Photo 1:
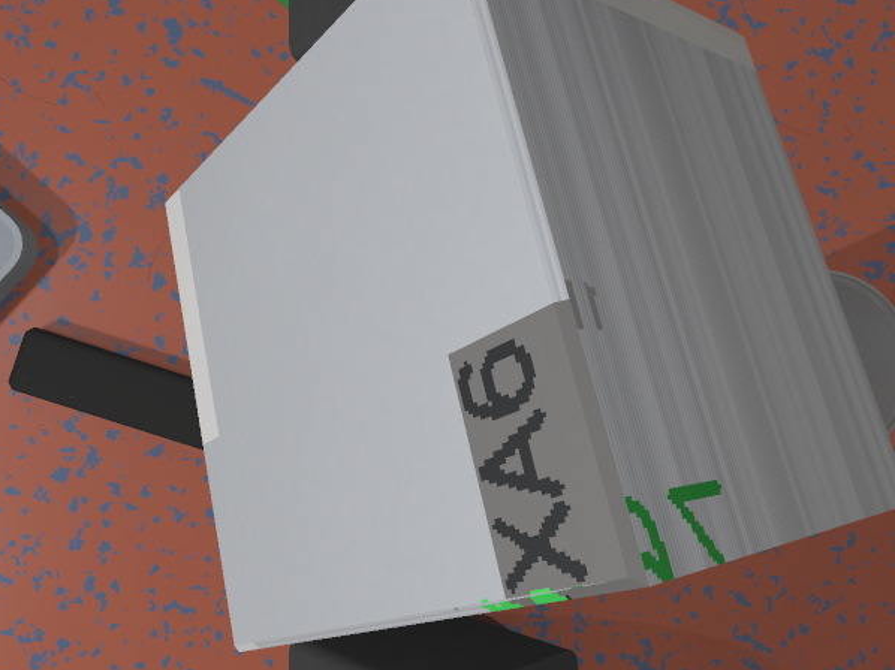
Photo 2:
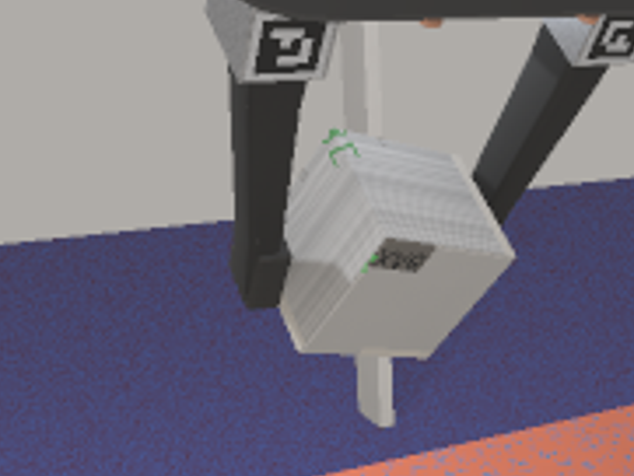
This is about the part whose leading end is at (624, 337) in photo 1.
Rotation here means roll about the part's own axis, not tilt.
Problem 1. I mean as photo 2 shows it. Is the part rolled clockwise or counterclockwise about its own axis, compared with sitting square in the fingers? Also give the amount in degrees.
19° clockwise
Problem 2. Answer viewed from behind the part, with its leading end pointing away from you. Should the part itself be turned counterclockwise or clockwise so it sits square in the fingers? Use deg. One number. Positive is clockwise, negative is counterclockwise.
19
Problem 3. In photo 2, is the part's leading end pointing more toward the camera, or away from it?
Toward
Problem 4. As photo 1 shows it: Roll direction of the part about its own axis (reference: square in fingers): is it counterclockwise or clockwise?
Counterclockwise
